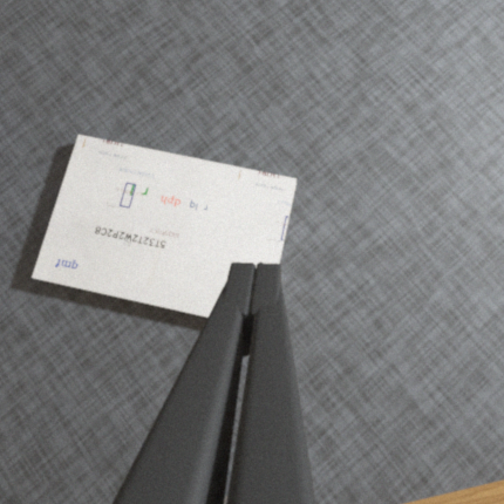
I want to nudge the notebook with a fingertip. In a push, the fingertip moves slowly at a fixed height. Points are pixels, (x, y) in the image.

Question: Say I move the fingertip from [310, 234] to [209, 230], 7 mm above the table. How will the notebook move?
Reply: It slides along with almost no turn.

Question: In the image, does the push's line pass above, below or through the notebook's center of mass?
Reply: Through it

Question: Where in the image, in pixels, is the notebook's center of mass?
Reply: [169, 228]

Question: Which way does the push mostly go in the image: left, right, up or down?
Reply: left
